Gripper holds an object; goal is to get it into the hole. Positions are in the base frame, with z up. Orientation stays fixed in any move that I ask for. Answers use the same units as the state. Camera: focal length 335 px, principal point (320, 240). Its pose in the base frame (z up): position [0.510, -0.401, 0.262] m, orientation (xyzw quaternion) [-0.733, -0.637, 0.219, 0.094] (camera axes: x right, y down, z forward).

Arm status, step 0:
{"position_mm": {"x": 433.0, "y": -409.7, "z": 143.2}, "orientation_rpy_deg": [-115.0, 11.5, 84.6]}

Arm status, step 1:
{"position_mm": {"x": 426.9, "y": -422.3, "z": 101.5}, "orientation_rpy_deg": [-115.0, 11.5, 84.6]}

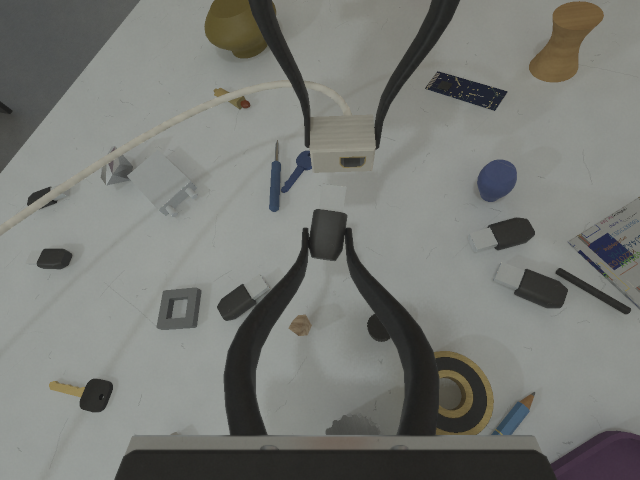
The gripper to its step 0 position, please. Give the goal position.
{"x": 433.0, "y": -409.7, "z": 143.2}
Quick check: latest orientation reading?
[-115.0, 11.5, 84.6]
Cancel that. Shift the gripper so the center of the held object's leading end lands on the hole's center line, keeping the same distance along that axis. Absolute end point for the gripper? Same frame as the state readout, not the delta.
{"x": 427.9, "y": -412.0, "z": 99.7}
